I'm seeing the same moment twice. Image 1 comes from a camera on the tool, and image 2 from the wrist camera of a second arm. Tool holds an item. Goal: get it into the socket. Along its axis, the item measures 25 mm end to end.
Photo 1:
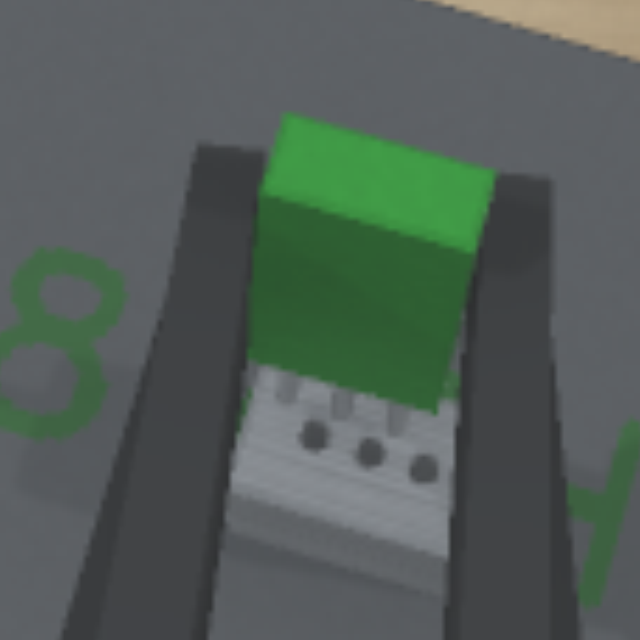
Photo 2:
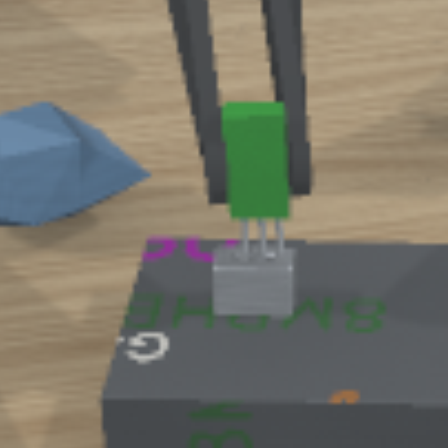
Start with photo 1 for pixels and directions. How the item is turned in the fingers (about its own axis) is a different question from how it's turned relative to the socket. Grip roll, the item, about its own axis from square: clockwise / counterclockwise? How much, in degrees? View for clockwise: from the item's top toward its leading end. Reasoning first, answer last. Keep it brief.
Across its leading end, its midline runs from (277, 392) to (405, 429)
Square in the fingers, that would run from (274, 403) to (407, 417)
So it's rolled about 10° clockwise
So: clockwise, 10 degrees
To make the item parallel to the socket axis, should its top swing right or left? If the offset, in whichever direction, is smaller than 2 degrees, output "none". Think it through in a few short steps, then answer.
Leading end at (341, 410)
20 mm back along its center line: (370, 233)
If it were straight, that would be at (342, 276)
The difference has a component of 26.8 px right
At about 25.06 px/mm, that's 26.8 / 25.06 = 1.1 mm
Its top leans asin(1.1 / 20) = 3° that way, so its leading end points left
So: left
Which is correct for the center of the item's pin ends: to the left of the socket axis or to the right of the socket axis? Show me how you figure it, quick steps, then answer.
Leading end at (341, 410), socket at (369, 452)
Gap along the axis ≈ 1.2 mm
Pushed straight in, it lands at (341, 418)
Its miss has a component of 29.1 px left
Scale that way ≈ 22.24 px/mm
Offset = 29.1 / 22.24 = 1.3 mm
So: left
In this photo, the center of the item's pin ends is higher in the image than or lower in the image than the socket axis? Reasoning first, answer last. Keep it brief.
Leading end at (341, 410), socket at (369, 452)
Gap along the axis ≈ 1.2 mm
Pushed straight in, it lands at (341, 418)
Its miss has a component of 33.6 px toward the top of the picture
Scale that way ≈ 22.41 px/mm
Offset = 33.6 / 22.41 = 1.5 mm
So: higher
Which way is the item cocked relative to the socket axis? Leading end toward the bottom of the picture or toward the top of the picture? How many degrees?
down, 5 degrees
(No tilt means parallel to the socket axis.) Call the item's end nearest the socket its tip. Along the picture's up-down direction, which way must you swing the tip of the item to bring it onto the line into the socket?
Upward
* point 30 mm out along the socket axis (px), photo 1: (376, 246)
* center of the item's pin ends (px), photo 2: (263, 253)
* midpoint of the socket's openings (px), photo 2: (253, 256)
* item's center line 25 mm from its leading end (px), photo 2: (253, 110)
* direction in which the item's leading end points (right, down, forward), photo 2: [0.00, 0.83, 0.56]
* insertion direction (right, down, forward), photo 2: [-0.02, 0.88, 0.47]
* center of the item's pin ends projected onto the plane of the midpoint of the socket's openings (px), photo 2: (264, 260)
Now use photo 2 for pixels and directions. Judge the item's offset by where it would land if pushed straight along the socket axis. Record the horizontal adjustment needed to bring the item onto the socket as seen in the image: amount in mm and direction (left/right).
1.5 mm left
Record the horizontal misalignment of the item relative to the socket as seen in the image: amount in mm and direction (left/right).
1.5 mm right
